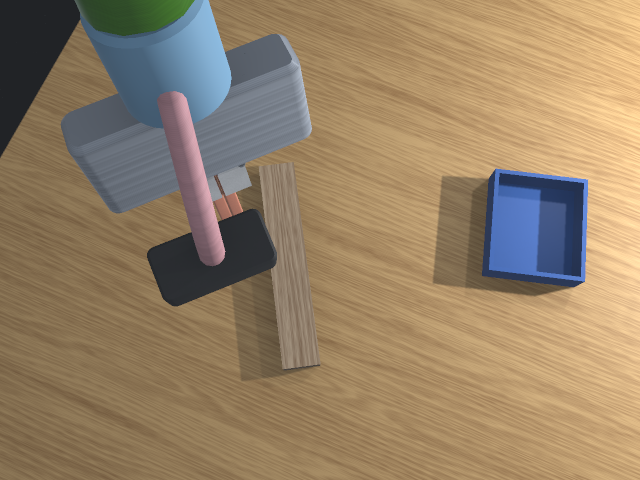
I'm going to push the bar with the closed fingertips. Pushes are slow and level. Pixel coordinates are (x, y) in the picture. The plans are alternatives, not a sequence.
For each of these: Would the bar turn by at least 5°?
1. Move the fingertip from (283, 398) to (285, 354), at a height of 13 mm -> No
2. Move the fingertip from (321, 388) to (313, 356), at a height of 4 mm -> No
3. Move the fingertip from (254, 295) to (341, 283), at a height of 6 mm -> Yes
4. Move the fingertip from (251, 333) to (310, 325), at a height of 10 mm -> Yes
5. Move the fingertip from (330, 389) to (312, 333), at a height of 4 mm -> No
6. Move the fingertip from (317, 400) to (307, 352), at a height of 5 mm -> No
